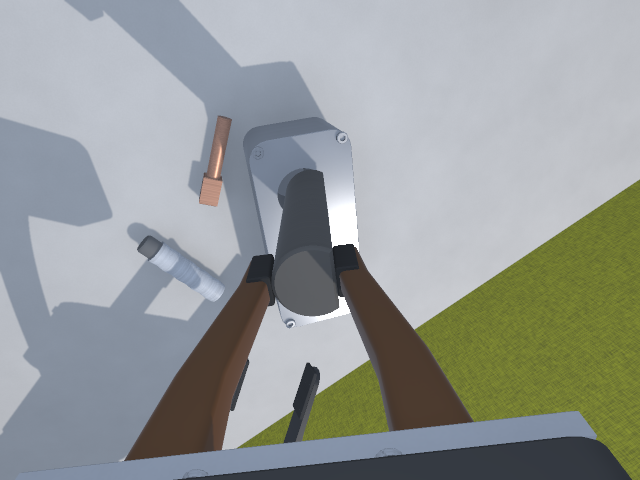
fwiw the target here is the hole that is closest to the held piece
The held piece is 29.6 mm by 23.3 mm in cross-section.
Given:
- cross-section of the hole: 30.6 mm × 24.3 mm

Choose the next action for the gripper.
Tilt the held piece's back end 13 degrees right, pivoting on its tip. Move the held piece 4.2 mm left and 0.5 mm down in the image. Then push it straight in.
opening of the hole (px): (303, 193)
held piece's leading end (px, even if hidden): (311, 193)
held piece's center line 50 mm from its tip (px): (311, 228)
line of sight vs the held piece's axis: 19 degrees
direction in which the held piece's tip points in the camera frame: [-0.03, -0.43, 0.90]
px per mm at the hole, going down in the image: 1.6
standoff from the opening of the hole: 3.2 mm
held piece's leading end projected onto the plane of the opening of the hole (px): (309, 192)
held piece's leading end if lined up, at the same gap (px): (304, 195)
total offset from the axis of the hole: 4.2 mm
